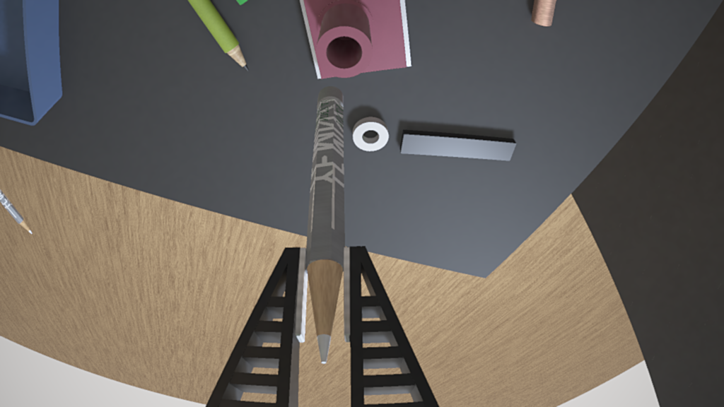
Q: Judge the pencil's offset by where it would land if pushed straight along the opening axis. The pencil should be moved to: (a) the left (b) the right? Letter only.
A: b

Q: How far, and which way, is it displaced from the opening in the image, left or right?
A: 4 mm left

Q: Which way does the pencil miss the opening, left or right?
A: left
